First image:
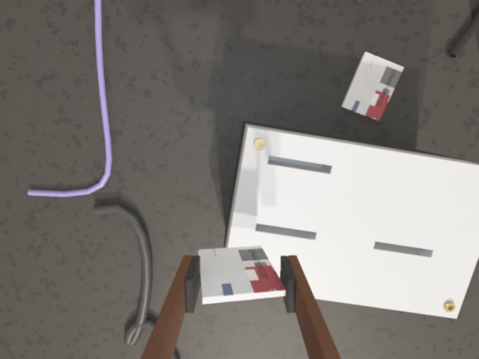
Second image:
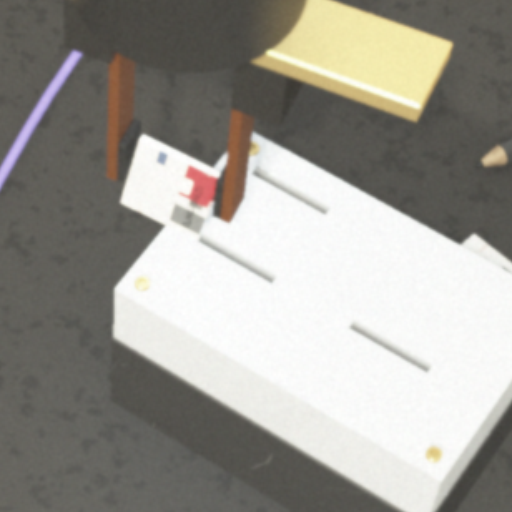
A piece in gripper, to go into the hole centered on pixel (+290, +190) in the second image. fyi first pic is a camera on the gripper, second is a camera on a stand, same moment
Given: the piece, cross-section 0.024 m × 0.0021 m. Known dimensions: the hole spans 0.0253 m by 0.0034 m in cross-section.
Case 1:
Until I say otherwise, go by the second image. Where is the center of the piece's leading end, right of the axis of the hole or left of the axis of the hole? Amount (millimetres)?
left, 36 mm

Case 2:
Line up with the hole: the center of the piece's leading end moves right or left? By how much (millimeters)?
right, 36 mm

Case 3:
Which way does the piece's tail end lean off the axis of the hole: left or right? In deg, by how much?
right, 9 degrees

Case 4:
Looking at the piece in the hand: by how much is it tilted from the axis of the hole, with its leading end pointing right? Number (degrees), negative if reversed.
-9

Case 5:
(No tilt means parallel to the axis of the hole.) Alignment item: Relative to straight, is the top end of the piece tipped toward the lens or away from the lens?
The top end is tipped 2° toward the lens.

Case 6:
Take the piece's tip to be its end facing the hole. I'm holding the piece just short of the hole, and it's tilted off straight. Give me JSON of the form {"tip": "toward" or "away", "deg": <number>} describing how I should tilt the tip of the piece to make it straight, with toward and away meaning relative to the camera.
{"tip": "toward", "deg": 2}

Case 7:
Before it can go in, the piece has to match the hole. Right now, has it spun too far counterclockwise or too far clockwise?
counterclockwise

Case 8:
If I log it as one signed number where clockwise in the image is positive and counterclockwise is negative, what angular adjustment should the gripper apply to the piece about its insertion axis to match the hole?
9°

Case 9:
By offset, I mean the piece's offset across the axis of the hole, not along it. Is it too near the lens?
Yes

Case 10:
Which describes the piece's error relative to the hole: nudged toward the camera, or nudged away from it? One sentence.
It's nudged toward the camera.

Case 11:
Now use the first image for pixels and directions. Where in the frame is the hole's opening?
(300, 164)

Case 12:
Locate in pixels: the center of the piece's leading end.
(230, 249)

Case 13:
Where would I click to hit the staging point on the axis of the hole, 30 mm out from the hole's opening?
(320, 181)

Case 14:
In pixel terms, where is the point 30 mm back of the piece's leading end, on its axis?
(244, 293)

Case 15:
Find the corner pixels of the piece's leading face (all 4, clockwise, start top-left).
(198, 249), (260, 245), (260, 250), (198, 254)

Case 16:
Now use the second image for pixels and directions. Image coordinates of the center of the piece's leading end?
(160, 218)

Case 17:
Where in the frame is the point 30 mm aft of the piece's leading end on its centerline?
(180, 160)

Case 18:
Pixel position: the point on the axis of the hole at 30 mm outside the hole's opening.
(300, 127)

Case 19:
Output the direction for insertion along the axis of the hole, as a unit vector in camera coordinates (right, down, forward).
[0.03, 0.47, 0.88]

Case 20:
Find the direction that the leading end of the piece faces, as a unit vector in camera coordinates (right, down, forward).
[-0.12, 0.43, 0.90]

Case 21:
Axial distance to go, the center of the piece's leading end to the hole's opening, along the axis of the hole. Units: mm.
10 mm

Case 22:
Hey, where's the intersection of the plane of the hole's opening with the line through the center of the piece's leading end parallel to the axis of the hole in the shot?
(159, 237)

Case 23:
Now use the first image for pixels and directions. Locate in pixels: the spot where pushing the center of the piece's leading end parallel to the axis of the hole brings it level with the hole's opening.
(230, 239)
